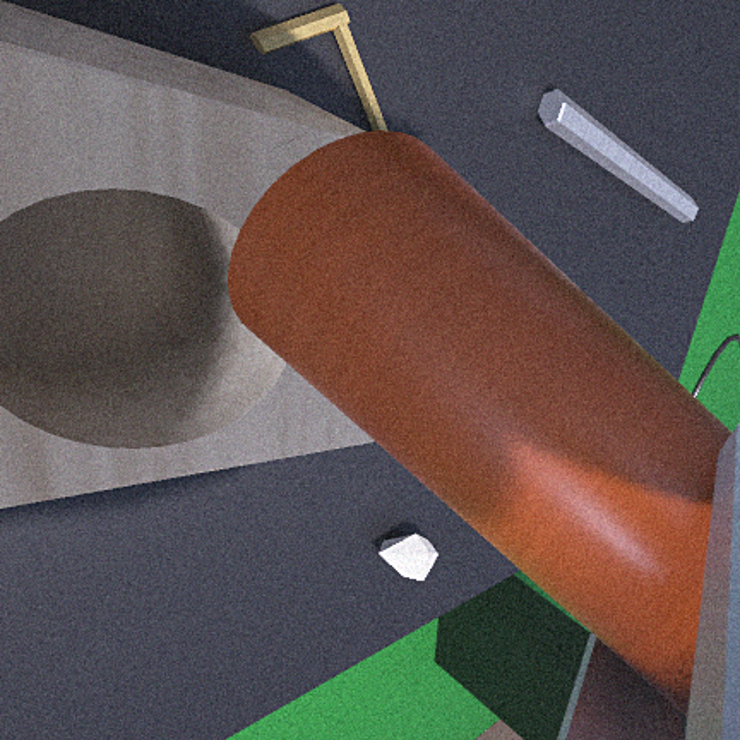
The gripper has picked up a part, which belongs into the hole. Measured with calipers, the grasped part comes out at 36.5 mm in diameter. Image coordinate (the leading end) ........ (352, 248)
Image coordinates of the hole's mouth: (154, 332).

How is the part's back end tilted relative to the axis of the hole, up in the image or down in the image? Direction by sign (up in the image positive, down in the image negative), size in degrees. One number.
-7
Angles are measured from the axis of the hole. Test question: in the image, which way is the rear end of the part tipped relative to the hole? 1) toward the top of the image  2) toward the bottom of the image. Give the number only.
2
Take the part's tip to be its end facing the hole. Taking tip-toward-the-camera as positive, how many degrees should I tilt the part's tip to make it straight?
-22 degrees
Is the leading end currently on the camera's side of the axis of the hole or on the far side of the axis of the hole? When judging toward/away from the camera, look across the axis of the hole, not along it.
Far side
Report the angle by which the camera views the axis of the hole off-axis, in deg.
31
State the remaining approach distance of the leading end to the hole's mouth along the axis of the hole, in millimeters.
13 mm
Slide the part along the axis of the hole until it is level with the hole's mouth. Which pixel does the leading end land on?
(298, 215)
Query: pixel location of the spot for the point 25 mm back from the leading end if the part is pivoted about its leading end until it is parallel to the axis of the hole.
(472, 321)
